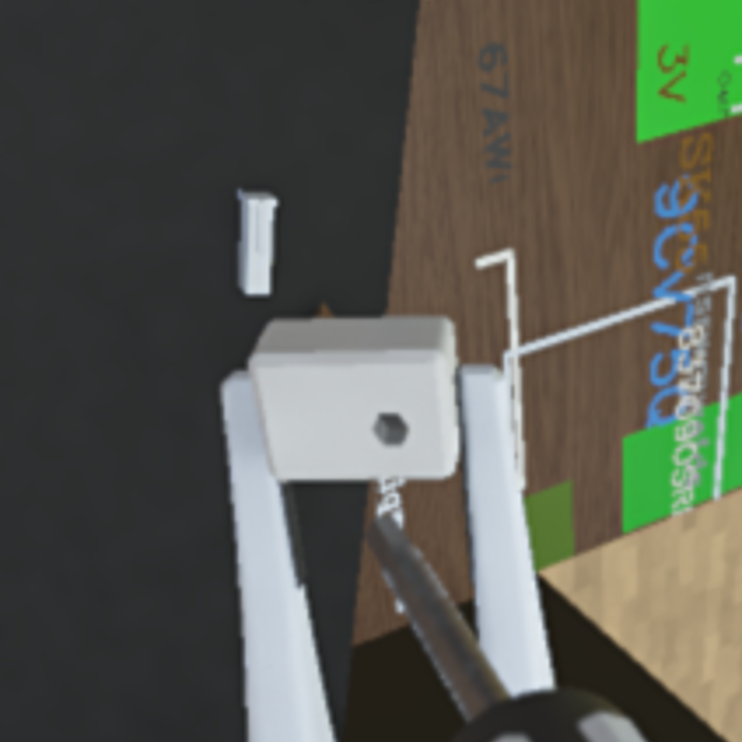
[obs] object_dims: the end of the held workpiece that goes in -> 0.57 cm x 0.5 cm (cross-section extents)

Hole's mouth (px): [390, 429]
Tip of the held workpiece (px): [383, 533]
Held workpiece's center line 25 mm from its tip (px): [434, 616]
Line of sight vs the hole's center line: 23°
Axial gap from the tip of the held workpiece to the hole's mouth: 30.8 mm
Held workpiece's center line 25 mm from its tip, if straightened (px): [359, 626]
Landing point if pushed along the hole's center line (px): [407, 441]

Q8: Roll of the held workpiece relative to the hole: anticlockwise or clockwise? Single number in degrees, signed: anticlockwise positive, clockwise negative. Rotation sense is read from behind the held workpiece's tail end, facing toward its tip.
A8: -6

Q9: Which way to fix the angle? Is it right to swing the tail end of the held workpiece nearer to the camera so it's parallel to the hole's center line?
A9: No

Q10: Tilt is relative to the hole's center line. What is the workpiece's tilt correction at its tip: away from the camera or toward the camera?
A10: The tip needs 8° toward the camera.

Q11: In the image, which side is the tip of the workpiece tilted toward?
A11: Left

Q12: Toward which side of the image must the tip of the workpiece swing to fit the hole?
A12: Right

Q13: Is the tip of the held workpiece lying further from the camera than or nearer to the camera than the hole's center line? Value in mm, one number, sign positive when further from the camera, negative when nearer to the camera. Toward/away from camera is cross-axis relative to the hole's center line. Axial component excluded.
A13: 0.9

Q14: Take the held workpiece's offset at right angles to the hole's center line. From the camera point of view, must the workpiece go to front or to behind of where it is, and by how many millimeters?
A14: To front, 0.9 mm
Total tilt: 21°
